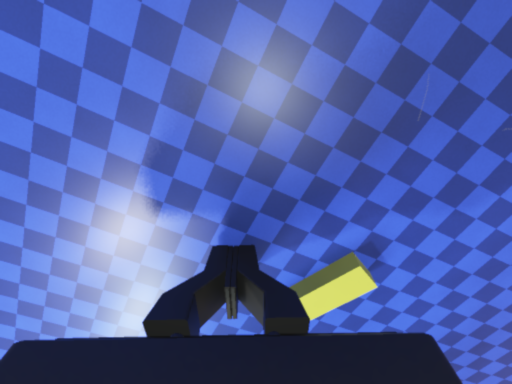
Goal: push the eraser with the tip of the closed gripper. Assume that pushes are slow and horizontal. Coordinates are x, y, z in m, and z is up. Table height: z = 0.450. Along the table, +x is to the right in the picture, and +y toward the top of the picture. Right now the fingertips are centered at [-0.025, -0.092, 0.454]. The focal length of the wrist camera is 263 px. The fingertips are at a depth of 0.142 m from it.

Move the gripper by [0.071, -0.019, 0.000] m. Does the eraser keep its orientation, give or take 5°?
No

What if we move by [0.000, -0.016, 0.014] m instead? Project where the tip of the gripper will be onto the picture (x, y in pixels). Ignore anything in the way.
[234, 302]

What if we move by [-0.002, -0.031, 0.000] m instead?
[233, 299]

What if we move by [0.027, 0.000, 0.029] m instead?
[291, 305]
